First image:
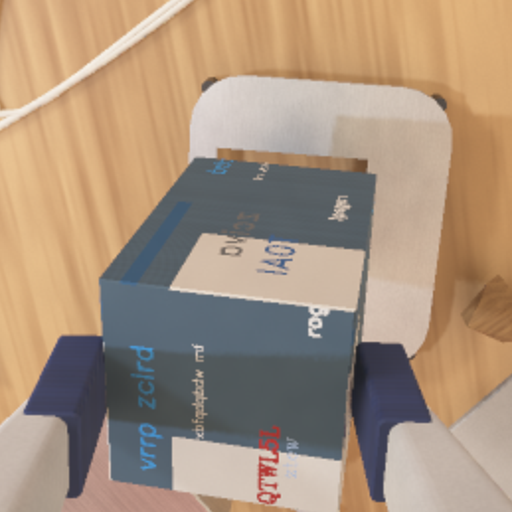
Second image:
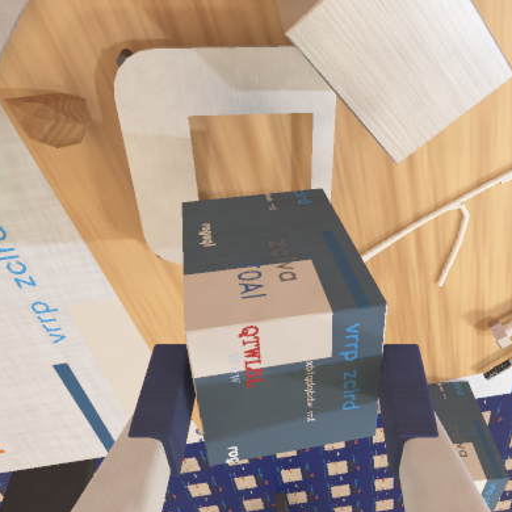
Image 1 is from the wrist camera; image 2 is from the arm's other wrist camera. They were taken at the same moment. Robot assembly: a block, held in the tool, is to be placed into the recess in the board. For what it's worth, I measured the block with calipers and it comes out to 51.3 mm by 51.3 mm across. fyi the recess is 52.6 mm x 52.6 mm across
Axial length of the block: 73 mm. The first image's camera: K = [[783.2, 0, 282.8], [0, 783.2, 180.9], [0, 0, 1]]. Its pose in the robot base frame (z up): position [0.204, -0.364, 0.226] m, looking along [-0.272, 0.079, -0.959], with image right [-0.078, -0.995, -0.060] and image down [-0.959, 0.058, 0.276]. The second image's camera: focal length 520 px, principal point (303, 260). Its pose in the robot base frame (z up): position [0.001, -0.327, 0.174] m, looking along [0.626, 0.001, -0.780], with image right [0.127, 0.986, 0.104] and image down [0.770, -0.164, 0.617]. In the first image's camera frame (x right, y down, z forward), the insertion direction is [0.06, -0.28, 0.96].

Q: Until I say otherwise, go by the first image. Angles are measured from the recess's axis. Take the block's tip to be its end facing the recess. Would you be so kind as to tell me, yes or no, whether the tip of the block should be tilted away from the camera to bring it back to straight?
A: Yes

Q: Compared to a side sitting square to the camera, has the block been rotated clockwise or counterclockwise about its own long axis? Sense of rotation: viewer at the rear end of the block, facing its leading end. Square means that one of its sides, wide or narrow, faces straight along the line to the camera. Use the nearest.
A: counterclockwise

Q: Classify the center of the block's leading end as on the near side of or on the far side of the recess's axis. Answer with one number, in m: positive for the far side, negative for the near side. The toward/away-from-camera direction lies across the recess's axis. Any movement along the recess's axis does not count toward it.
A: -0.0105
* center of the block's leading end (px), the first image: (281, 246)
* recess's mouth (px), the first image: (287, 225)
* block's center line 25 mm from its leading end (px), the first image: (265, 288)
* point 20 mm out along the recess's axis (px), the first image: (283, 245)
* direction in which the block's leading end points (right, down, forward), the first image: [0.16, -0.36, 0.92]
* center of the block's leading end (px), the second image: (257, 254)
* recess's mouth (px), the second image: (253, 170)
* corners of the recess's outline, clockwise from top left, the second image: (187, 115), (313, 112), (310, 216), (201, 221)
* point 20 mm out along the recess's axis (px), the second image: (255, 193)
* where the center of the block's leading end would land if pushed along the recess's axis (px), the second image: (254, 190)
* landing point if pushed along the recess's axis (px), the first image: (290, 197)
